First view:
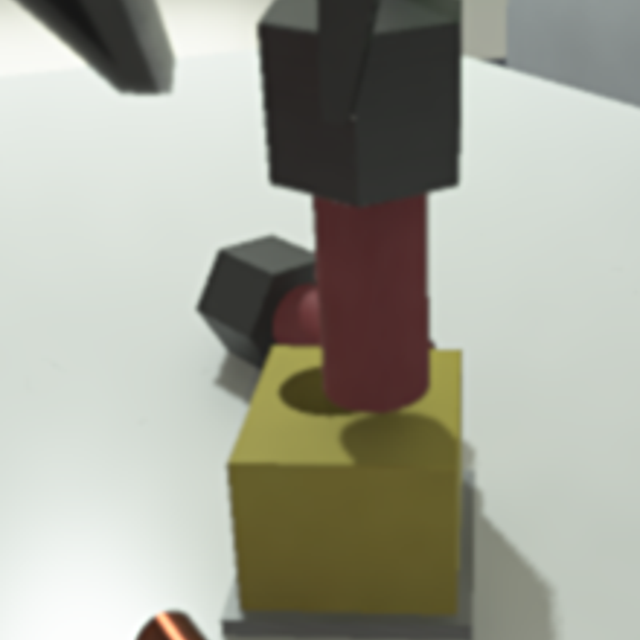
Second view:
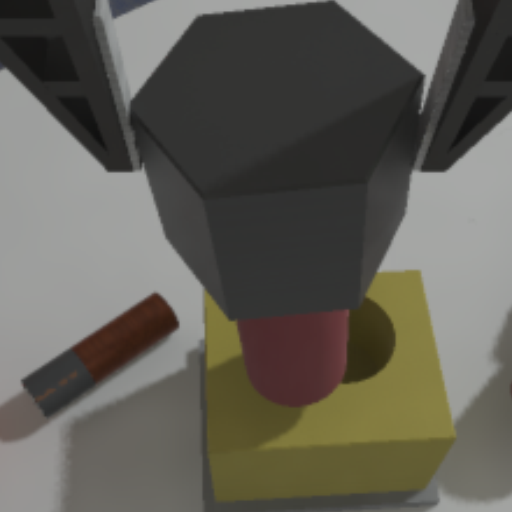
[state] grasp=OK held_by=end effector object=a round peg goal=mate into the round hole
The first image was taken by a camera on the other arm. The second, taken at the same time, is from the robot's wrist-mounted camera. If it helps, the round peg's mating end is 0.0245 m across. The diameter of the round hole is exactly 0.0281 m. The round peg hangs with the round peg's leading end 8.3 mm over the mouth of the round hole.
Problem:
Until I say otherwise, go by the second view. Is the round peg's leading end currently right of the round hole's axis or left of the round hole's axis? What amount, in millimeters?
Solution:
left, 10.5 mm
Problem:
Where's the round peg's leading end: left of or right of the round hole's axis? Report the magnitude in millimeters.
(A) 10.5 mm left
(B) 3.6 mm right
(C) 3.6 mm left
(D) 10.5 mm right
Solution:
A
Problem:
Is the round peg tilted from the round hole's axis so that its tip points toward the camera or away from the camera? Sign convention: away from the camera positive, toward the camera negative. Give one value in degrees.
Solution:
+1
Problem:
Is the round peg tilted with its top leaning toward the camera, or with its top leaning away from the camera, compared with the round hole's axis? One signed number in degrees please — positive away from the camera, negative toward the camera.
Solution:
-1
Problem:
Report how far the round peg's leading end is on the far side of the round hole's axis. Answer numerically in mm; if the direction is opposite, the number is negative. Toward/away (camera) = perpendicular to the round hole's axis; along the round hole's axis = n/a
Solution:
-14.0
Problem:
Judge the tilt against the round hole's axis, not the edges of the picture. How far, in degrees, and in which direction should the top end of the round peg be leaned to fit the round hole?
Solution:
5° to the right
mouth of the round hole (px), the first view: (336, 389)
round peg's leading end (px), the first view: (377, 384)
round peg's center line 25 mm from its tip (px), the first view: (373, 285)
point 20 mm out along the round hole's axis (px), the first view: (333, 313)
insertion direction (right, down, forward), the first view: [0.00, 0.91, 0.41]
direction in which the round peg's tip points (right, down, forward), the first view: [0.01, 0.88, 0.48]
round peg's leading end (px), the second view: (295, 360)
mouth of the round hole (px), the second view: (341, 335)
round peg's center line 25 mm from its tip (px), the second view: (291, 306)
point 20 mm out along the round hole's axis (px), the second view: (350, 293)
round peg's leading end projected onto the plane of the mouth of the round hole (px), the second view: (294, 376)
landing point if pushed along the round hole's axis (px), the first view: (377, 416)
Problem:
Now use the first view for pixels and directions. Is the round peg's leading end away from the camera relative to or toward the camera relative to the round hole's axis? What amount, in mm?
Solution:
toward, 14.7 mm
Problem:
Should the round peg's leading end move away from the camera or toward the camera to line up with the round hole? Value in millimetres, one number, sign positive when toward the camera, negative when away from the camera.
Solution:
-14.7
